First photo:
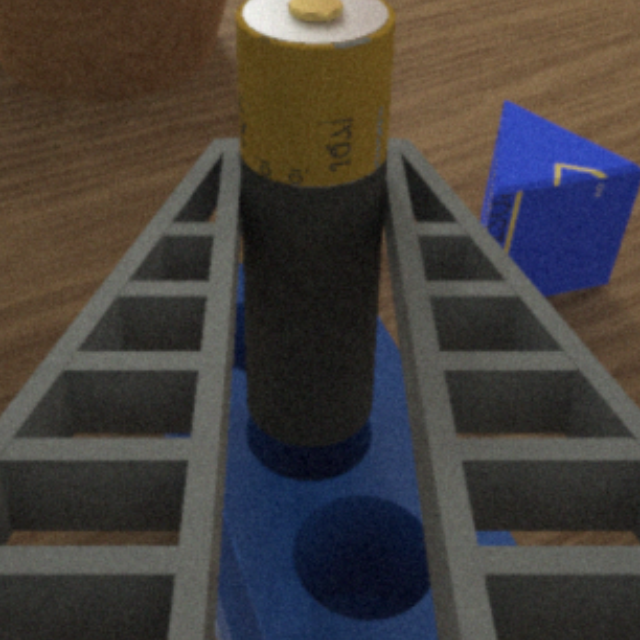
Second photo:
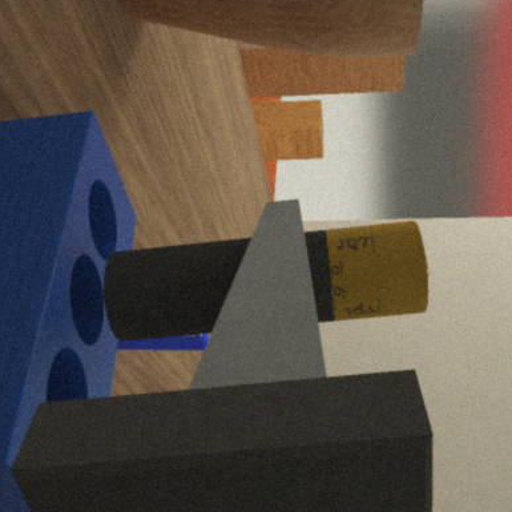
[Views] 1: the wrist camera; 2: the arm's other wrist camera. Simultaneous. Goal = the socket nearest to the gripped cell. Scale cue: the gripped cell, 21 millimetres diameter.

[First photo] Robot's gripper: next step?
It's lined up and straight, so slide it straight in.
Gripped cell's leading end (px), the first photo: (309, 399)
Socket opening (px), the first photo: (308, 430)
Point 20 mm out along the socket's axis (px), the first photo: (310, 342)
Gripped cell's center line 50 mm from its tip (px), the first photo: (313, 142)
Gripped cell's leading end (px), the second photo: (118, 296)
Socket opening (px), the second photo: (88, 299)
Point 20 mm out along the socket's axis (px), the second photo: (172, 291)
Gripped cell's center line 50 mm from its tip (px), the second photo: (331, 275)
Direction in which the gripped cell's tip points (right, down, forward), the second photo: [-0.99, 0.10, 0.06]
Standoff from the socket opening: 7.1 mm
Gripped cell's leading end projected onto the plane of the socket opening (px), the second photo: (88, 299)
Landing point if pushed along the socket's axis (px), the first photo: (309, 429)
